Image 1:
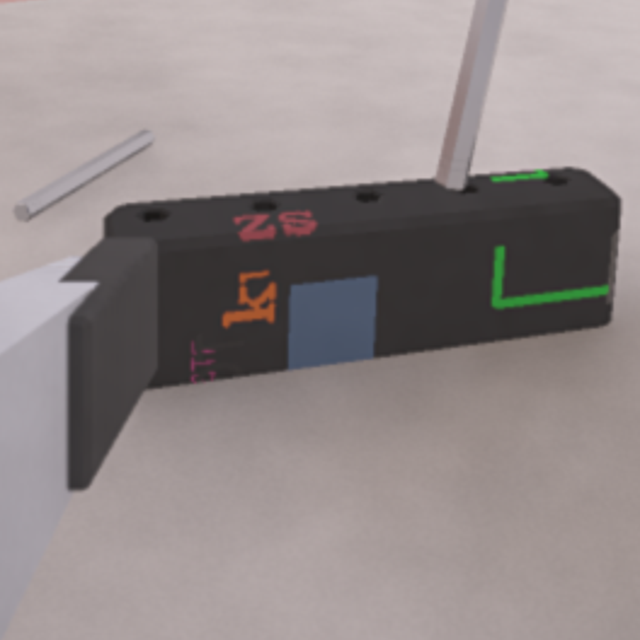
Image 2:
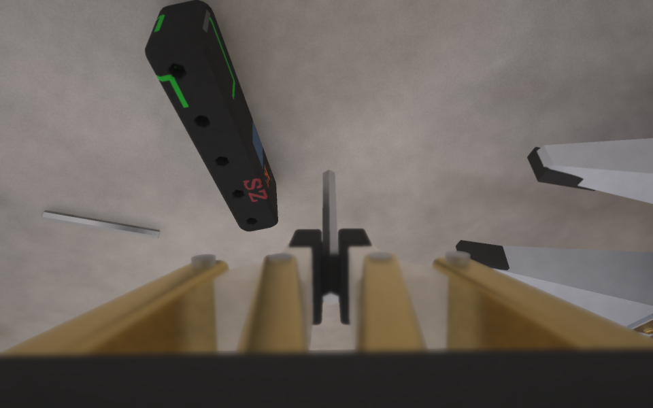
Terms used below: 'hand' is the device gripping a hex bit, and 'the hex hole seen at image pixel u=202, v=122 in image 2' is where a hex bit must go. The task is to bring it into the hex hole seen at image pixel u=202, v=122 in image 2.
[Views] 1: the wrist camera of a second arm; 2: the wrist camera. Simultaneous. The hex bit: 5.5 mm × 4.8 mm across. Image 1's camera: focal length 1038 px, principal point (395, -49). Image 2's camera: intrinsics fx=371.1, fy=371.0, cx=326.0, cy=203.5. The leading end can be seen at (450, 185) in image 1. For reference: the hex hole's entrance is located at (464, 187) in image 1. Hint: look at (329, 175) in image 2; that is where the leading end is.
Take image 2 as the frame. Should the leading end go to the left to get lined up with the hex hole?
yes

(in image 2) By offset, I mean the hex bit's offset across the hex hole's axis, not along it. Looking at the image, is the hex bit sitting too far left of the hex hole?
No

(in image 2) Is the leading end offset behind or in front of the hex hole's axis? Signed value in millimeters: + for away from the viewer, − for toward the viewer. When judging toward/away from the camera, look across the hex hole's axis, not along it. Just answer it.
+11

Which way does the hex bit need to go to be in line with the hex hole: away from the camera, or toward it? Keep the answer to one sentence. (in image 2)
It needs to go toward the camera.

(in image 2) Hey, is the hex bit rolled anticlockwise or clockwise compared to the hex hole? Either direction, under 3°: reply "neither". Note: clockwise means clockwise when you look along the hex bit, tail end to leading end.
clockwise

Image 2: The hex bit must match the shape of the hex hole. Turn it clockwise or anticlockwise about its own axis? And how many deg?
anticlockwise, 7.1°

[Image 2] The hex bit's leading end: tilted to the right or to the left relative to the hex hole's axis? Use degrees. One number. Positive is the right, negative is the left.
+8.2

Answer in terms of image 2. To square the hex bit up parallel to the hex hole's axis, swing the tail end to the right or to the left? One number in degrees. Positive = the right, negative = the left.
+8.2

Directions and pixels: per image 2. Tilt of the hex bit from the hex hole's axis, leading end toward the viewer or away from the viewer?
away
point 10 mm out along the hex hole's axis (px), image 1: (467, 143)
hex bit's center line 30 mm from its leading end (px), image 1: (490, 7)
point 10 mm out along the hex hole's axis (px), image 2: (199, 138)
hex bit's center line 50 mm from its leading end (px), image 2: (330, 268)
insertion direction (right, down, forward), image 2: [-0.13, -0.75, 0.65]
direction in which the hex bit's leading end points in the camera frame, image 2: [0.00, -0.61, 0.80]
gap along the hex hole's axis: 21 mm
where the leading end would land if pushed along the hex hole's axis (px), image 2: (322, 142)
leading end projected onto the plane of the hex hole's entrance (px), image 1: (443, 301)

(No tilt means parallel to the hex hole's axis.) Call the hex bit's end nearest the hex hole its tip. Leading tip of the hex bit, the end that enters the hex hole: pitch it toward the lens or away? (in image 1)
Away

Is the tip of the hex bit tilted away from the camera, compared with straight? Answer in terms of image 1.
No
